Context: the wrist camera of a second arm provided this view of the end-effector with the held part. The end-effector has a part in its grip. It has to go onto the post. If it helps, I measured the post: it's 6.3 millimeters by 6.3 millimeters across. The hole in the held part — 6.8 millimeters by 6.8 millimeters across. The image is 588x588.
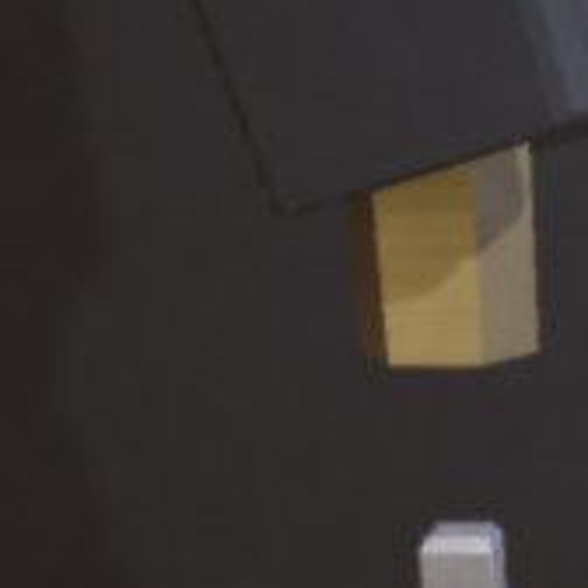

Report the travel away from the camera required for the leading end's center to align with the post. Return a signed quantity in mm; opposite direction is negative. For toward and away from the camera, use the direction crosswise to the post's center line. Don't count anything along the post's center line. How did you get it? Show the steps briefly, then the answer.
Leading end at [449, 354], post at [460, 530]
Gap along the axis ≈ 14.6 mm
Pushed straight on, it lands at [462, 529]
Its miss has a component of 0.3 px away from the camera
Scale that way ≈ 3.27 px/mm
Offset = 0.3 / 3.27 = 0.1 mm
Answer: -0.1
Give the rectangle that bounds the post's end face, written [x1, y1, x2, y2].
[424, 521, 494, 538]
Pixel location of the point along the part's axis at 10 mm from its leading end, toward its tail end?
[439, 221]
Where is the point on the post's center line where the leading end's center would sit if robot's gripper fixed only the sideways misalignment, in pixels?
[447, 354]
